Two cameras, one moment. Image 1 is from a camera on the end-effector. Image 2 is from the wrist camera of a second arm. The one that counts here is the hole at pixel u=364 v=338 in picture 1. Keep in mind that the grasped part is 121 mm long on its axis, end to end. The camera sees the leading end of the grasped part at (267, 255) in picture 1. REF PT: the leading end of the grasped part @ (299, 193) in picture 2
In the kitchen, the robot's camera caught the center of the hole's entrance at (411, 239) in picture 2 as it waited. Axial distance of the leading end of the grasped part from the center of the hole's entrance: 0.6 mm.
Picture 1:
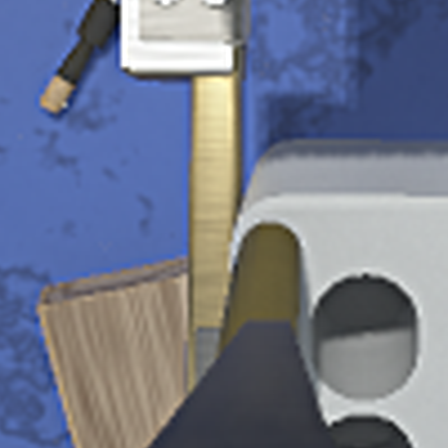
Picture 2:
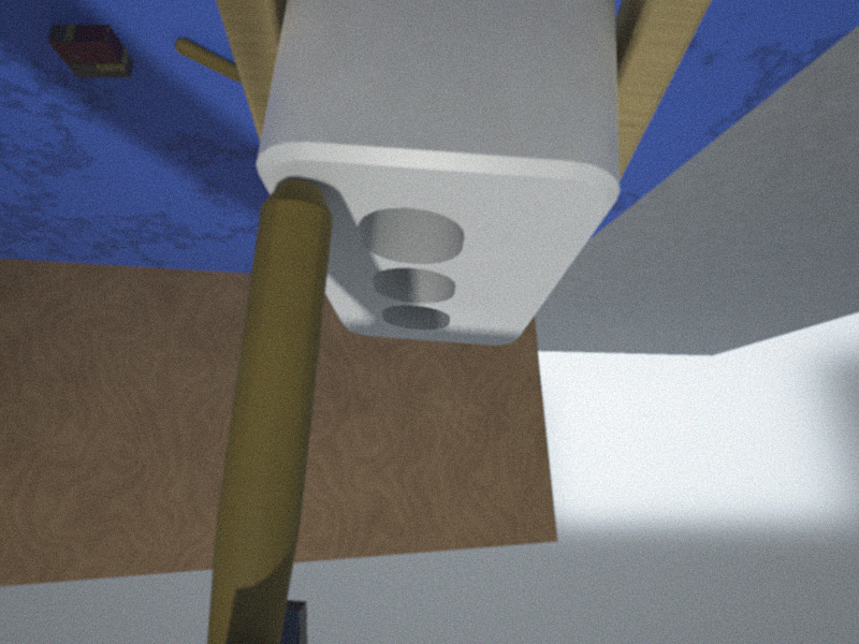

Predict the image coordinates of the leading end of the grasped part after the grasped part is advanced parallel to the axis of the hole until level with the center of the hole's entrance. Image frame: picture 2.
(300, 189)

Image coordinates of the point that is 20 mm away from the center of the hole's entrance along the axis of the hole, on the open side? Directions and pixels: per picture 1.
(366, 384)

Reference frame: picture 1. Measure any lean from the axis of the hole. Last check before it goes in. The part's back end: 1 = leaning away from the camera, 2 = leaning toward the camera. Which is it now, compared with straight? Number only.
1

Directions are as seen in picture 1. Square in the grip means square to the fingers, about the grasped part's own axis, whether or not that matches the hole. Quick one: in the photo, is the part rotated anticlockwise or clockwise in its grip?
It's rotated clockwise in its grip.

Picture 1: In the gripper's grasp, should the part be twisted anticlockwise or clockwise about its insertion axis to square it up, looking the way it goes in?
Anticlockwise

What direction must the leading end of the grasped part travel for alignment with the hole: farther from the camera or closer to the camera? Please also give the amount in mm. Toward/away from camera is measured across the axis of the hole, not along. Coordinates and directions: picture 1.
Farther, 12.2 mm

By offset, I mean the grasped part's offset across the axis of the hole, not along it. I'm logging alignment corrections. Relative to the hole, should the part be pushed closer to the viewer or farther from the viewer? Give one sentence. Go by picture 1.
It should be pushed farther from the viewer.

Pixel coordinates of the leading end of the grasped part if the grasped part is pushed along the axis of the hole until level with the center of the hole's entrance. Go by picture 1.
(267, 254)

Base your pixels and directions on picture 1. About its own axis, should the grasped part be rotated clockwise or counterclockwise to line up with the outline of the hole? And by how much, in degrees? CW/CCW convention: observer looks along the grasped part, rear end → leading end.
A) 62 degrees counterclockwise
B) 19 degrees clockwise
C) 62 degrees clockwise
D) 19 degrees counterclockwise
D

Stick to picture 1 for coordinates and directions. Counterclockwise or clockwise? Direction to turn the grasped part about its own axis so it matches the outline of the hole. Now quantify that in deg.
Counterclockwise, 19 degrees

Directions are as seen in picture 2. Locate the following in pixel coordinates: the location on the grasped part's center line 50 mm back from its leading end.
(249, 596)

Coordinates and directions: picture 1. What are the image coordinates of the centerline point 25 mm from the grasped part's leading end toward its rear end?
(260, 314)

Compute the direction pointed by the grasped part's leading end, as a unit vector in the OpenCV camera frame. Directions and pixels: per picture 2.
[0.06, -0.97, 0.22]

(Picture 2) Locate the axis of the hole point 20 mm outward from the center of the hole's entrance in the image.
(400, 362)
